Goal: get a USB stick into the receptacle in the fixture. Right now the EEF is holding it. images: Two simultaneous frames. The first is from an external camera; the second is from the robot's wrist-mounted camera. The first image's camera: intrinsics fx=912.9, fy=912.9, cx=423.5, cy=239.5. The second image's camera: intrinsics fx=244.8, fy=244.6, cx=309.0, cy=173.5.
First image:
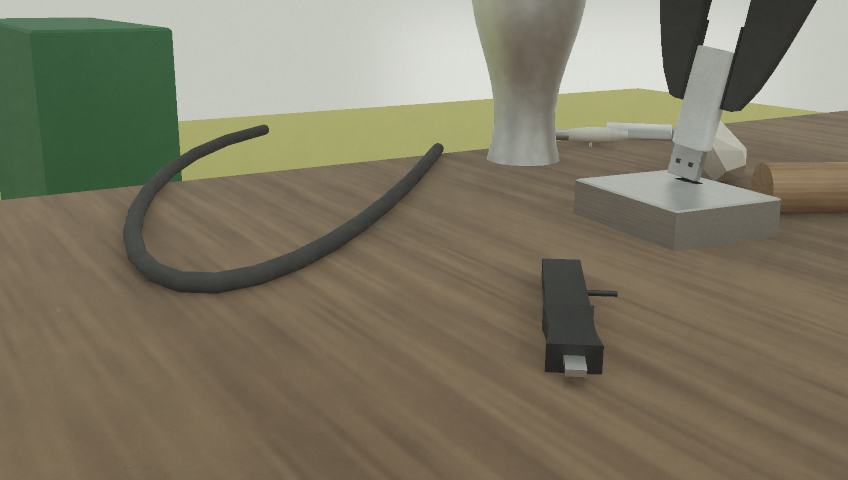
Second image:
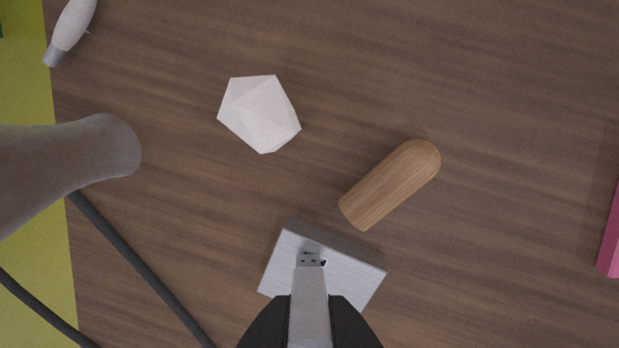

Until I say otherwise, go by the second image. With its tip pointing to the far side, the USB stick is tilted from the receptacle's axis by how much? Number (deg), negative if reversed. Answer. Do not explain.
+5
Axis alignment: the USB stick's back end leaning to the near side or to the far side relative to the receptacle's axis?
Near side
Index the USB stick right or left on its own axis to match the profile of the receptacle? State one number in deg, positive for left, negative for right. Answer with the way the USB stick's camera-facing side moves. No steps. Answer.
-22
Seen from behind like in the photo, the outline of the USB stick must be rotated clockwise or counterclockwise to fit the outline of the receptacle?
clockwise
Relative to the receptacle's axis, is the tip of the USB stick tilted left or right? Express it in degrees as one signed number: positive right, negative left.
-9
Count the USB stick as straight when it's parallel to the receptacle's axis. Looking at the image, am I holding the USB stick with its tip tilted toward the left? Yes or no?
Yes
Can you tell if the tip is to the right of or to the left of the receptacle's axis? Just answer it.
Left
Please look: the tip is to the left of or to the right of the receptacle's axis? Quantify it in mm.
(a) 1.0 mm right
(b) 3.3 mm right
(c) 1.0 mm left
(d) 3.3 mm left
d
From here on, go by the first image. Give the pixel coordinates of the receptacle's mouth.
[688, 181]
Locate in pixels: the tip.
[683, 176]
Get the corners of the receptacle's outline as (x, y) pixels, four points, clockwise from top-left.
[673, 178], [682, 177], [704, 183], [694, 184]
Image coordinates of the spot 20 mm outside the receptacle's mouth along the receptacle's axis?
[693, 129]
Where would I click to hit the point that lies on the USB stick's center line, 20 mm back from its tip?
[697, 126]
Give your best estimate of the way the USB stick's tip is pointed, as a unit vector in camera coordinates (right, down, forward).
[-0.17, 0.93, 0.33]
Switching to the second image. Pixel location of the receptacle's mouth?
[314, 259]
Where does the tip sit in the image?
[308, 258]
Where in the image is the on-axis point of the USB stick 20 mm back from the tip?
[308, 285]
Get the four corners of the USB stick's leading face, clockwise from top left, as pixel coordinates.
[296, 254], [319, 254], [319, 261], [296, 261]
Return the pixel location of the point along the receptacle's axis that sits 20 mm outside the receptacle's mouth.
[308, 288]
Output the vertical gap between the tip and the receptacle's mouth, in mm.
1.2 mm
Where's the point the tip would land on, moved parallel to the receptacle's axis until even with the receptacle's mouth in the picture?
[308, 256]
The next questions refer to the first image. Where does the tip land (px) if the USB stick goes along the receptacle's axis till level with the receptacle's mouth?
[682, 179]
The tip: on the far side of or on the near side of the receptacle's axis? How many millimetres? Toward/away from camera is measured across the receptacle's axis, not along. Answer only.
Far side, 2.6 mm
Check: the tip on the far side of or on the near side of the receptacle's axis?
Far side
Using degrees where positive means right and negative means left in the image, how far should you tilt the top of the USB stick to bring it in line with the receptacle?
-10°
